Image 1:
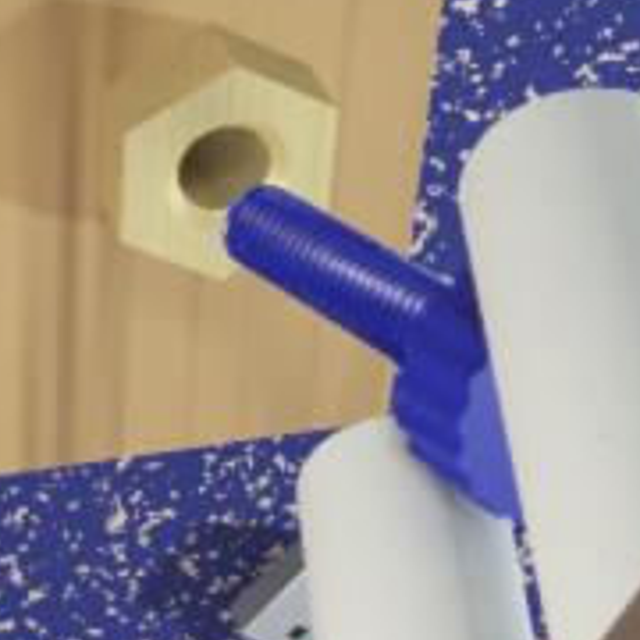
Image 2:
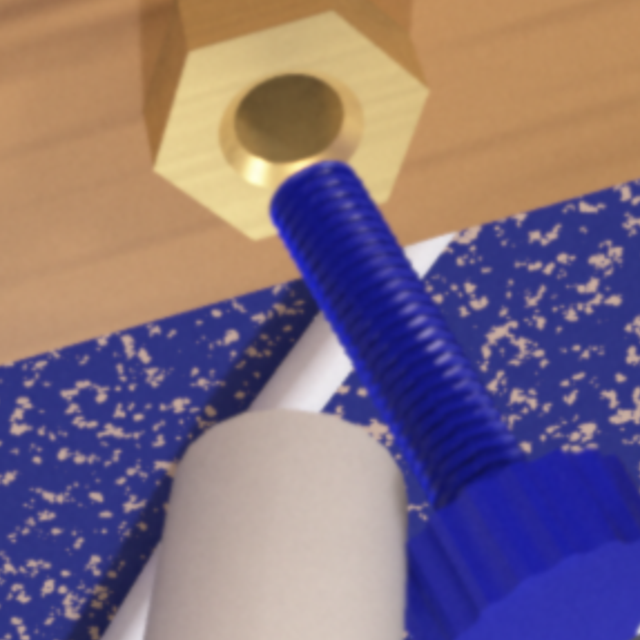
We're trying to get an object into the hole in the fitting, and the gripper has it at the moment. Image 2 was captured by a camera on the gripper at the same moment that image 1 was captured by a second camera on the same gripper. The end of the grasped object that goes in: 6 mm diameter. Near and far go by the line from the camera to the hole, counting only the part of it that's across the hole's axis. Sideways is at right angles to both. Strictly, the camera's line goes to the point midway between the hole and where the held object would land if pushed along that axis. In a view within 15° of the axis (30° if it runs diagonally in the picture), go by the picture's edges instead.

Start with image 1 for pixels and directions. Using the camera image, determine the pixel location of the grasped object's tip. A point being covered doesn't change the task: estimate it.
x=257, y=224
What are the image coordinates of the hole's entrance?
x=228, y=176
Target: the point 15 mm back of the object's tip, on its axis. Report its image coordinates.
x=387, y=301
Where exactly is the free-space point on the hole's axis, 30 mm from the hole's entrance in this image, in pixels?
x=379, y=443
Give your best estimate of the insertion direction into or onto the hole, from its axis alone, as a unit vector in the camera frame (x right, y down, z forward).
[-0.22, -0.58, 0.79]
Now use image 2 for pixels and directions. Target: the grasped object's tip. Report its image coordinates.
x=312, y=193
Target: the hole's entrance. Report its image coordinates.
x=292, y=130
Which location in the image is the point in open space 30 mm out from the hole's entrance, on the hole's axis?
x=384, y=474
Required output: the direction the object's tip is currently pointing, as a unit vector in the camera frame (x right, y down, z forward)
[-0.45, -0.74, 0.50]
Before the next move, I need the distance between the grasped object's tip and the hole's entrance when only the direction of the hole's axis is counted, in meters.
0.006
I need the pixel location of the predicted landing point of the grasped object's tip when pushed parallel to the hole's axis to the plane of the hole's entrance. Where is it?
x=294, y=129
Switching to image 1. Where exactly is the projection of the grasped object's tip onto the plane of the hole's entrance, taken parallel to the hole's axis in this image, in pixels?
x=229, y=174
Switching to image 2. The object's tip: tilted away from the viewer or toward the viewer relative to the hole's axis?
toward
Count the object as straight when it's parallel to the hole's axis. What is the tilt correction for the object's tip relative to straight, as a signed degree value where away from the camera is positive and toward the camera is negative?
+13.7°
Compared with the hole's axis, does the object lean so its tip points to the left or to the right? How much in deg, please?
12.1° left
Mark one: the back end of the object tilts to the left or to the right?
right
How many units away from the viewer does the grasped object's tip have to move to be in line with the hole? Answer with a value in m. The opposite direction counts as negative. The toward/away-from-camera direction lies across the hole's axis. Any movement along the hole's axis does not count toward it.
0.000
